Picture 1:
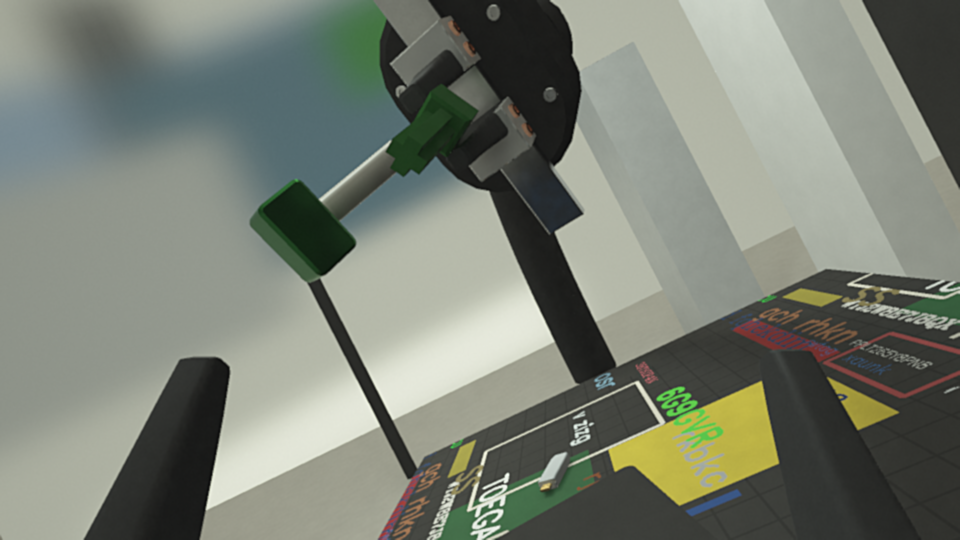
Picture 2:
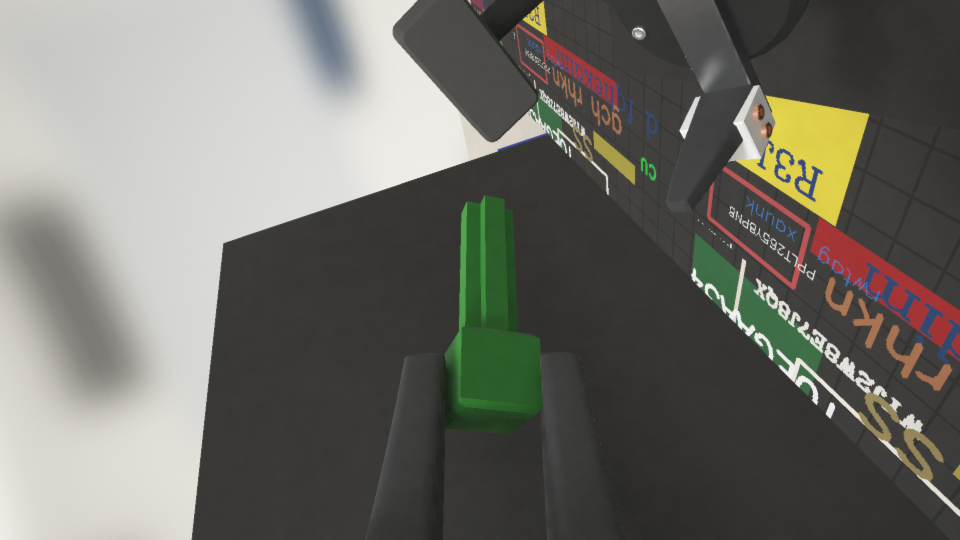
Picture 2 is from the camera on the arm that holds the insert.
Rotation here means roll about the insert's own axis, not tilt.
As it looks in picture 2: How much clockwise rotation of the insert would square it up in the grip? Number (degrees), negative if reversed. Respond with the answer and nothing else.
-19
